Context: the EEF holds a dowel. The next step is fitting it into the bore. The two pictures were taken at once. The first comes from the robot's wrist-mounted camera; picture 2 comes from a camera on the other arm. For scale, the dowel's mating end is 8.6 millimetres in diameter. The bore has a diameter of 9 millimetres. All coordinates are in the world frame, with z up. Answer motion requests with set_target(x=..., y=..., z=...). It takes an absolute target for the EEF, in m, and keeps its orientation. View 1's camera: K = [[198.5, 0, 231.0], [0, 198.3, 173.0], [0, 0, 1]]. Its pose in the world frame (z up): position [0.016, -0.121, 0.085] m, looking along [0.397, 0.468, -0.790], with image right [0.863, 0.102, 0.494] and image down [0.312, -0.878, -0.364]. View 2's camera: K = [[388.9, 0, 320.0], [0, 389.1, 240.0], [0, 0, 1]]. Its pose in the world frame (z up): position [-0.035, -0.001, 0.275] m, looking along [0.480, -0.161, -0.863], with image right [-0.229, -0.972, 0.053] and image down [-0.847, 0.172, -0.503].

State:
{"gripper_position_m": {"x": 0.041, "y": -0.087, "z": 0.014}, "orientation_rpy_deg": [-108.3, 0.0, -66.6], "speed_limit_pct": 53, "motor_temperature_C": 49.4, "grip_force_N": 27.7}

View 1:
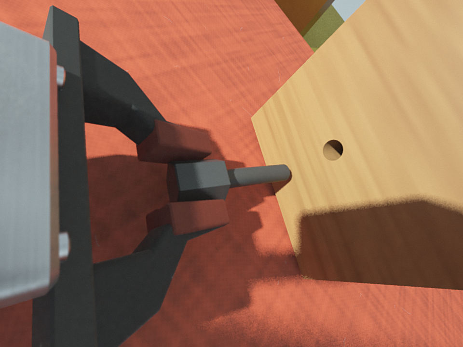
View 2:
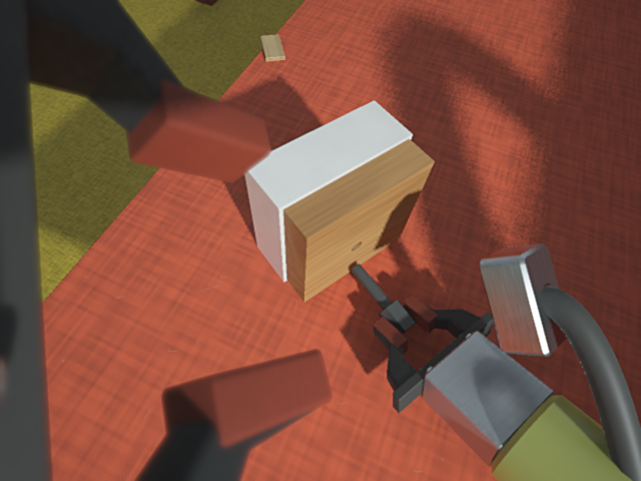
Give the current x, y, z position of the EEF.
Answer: {"x": 0.041, "y": -0.087, "z": 0.014}
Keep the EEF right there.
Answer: set_target(x=0.041, y=-0.087, z=0.014)
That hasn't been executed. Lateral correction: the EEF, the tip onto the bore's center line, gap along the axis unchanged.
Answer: set_target(x=0.041, y=-0.087, z=0.039)
